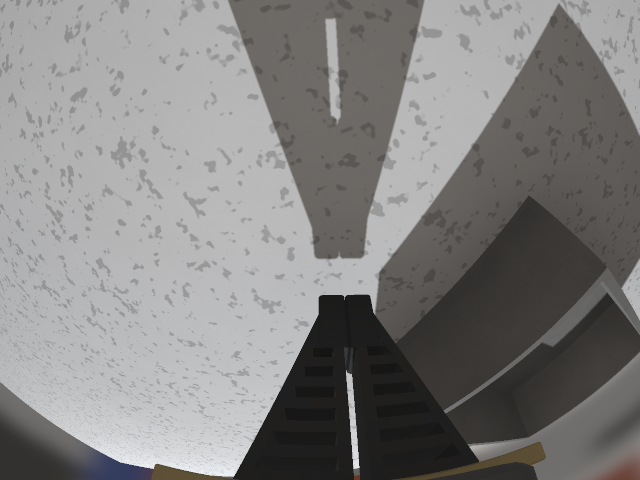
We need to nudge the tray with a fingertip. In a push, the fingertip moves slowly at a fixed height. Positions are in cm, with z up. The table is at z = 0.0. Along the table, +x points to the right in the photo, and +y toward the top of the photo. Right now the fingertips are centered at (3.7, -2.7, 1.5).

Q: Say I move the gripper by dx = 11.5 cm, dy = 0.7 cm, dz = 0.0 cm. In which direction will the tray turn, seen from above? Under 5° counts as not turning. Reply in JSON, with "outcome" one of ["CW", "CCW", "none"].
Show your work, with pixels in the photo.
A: The push goes from (343, 310) to (568, 282).
In the photo, it goes mostly right.
The center of mass is at (532, 353).
The push's line passes above the center of mass.
Pushing right, above the center of mass, turns it clockwise.
Answer: {"outcome": "CW"}

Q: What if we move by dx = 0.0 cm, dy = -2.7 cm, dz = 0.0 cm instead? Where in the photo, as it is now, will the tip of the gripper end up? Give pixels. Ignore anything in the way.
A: (340, 350)

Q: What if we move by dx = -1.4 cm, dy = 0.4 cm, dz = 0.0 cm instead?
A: (307, 303)

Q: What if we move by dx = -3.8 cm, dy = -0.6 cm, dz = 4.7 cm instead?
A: (228, 426)
